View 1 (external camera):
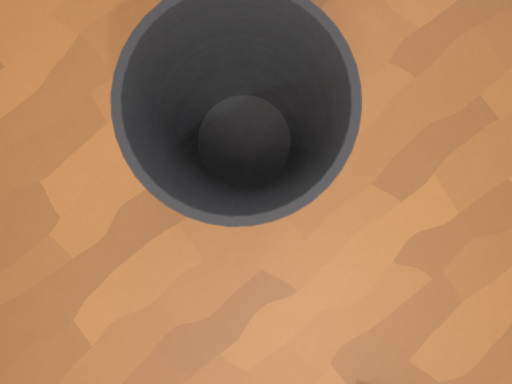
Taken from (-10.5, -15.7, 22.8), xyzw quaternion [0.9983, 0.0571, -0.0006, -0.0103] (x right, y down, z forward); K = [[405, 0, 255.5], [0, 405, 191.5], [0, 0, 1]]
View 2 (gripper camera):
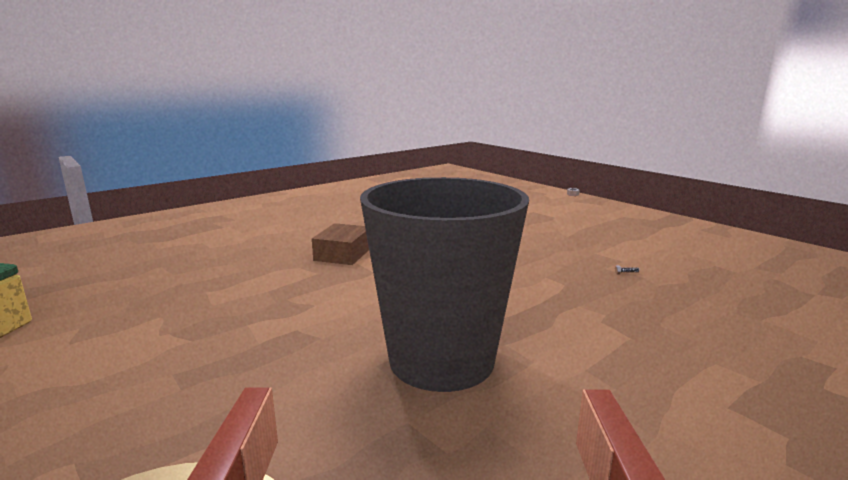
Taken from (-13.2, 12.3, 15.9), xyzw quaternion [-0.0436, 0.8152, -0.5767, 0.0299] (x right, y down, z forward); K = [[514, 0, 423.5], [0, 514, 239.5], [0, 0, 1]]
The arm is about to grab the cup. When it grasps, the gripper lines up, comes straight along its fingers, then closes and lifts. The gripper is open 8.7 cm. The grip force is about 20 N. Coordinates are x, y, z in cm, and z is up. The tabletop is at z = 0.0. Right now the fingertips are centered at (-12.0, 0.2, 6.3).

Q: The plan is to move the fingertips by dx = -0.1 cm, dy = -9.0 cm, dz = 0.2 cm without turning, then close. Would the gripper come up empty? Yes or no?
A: Yes

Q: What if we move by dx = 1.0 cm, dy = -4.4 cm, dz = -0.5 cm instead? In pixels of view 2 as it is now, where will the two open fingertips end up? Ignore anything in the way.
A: (294, 346) and (528, 348)

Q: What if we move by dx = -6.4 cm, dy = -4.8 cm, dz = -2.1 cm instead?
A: (494, 390) and (726, 392)

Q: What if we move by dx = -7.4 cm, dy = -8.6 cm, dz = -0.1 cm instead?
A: (517, 298) and (720, 299)

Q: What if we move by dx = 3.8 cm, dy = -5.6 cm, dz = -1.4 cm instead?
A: (240, 348) and (455, 349)

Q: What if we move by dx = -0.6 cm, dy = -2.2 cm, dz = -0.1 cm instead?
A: (318, 375) and (585, 377)

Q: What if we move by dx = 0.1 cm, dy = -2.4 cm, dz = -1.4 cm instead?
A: (302, 402) and (558, 403)
